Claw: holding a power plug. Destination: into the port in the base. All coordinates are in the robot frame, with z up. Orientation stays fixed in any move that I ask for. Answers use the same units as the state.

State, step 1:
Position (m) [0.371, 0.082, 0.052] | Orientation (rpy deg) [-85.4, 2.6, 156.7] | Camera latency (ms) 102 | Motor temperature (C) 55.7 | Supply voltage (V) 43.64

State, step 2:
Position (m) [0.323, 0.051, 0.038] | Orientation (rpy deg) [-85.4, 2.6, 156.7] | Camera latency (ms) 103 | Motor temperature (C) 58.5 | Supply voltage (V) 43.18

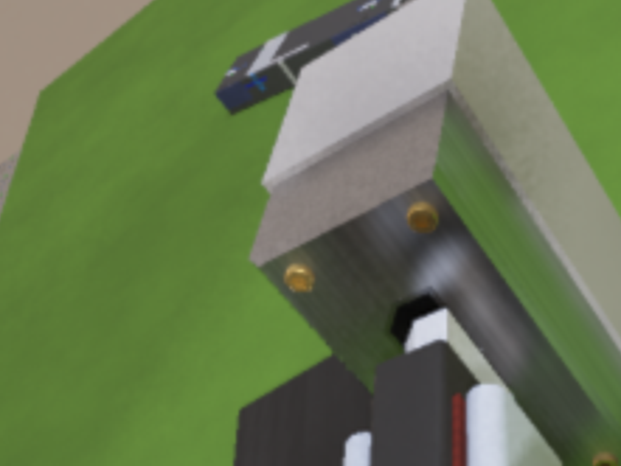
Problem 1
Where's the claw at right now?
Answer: [0.323, 0.051, 0.038]
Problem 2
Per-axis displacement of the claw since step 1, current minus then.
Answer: [-0.048, -0.031, -0.014]
